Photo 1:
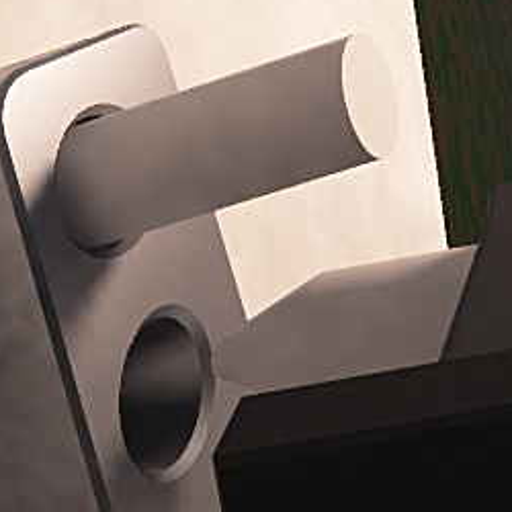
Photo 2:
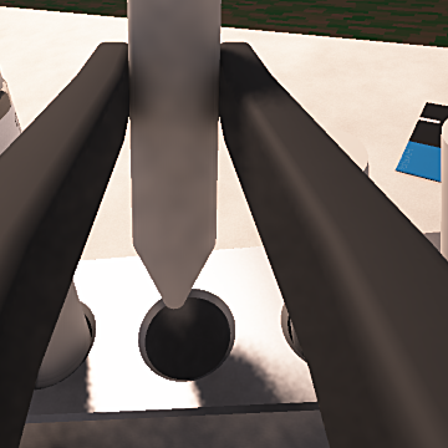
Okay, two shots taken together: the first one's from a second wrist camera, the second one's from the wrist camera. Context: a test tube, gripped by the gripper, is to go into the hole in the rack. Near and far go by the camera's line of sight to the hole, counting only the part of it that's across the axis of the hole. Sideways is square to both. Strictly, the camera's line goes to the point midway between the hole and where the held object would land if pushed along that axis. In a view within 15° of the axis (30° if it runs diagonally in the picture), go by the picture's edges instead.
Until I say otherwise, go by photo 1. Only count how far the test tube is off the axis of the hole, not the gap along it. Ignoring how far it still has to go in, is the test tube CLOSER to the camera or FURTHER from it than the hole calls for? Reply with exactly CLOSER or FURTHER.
FURTHER

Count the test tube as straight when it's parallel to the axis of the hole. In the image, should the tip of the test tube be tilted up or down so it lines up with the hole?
down

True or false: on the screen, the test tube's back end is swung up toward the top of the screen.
False

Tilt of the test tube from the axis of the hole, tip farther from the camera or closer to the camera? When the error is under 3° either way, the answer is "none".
Closer

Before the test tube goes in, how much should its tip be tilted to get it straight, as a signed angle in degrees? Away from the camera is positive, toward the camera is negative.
+10.5°

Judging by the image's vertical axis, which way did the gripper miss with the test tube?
Up

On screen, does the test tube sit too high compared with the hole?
Yes

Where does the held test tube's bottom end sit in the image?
(217,358)

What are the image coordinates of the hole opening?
(170,388)

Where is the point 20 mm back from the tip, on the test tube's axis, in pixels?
(327,339)

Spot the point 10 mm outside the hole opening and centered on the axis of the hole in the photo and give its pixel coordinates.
(220,374)

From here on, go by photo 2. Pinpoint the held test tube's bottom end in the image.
(174,300)

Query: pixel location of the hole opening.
(186,331)

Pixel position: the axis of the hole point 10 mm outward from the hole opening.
(180,303)

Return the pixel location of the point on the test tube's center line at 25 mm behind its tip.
(174,217)

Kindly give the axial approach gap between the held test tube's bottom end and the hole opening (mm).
9.0

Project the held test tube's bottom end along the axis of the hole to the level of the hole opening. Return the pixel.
(179,325)

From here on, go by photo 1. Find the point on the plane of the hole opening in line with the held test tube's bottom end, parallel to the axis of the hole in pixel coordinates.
(172,371)
